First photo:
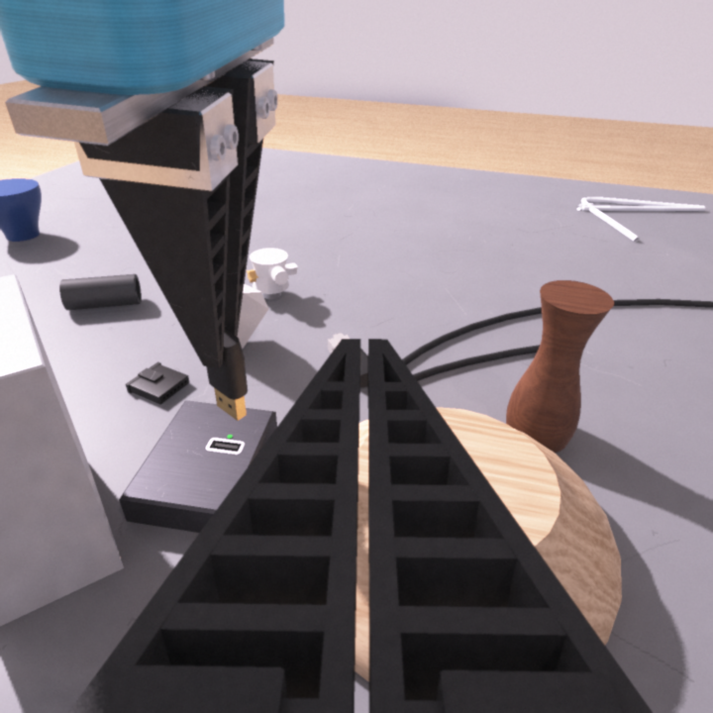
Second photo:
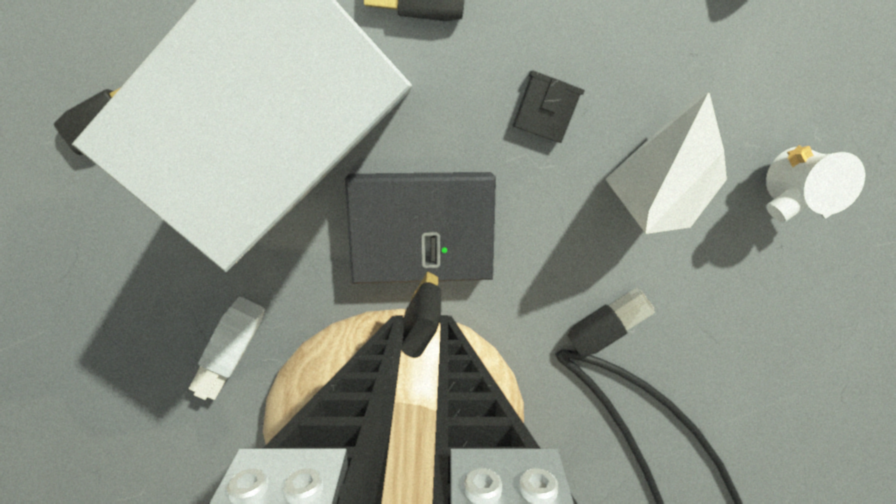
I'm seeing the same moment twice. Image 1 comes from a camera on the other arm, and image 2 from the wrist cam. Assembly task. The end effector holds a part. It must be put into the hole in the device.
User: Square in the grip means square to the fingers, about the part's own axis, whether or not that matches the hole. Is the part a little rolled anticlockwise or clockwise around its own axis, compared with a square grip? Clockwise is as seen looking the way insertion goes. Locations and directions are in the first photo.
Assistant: clockwise
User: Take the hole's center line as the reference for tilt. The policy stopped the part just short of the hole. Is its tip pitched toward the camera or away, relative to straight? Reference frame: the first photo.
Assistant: Its tip is pitched away from the camera.
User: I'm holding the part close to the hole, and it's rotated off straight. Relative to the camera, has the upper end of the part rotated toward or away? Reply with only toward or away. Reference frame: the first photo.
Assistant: toward
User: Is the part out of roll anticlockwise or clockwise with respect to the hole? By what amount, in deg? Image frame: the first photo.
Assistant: clockwise, 30 degrees
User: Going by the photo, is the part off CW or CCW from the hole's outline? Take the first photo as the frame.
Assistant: It's off 30° CW.
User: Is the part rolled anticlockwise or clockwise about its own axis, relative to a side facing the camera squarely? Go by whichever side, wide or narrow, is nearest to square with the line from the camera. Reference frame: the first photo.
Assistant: anticlockwise
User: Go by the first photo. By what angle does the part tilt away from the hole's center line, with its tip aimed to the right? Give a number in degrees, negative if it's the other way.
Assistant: 0
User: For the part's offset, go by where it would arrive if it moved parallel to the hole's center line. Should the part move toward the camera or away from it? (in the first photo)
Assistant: away
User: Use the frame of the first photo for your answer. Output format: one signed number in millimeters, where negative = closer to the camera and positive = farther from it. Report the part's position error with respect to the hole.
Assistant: -6
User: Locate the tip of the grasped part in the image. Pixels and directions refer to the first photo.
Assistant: (231, 410)
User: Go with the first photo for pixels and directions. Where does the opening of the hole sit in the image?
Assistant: (225, 445)
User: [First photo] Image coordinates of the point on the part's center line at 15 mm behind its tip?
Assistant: (227, 381)
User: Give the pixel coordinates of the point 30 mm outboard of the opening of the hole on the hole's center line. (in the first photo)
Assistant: (215, 388)
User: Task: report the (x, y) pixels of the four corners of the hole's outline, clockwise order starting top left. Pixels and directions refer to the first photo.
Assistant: (213, 439), (242, 443), (237, 452), (208, 448)
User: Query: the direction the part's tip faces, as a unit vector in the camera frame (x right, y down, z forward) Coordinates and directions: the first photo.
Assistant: [-0.05, 0.77, 0.64]
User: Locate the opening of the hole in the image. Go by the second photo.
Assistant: (431, 250)
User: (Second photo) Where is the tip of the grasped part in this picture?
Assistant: (424, 287)
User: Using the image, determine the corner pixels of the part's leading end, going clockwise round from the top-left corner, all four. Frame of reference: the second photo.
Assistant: (427, 271), (438, 277), (422, 303), (411, 297)
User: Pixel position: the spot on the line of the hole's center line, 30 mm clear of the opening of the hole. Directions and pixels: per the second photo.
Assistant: (434, 276)
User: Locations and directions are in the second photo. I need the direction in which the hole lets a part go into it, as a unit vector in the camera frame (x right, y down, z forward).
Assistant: [-0.07, -0.31, 0.95]
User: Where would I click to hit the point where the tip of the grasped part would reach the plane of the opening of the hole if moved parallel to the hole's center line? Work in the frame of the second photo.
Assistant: (423, 266)
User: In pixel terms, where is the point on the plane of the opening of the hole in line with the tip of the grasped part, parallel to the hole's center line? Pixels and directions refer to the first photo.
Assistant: (238, 453)
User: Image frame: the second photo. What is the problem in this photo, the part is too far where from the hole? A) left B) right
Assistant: A
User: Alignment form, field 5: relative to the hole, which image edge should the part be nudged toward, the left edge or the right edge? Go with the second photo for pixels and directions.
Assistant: Right edge
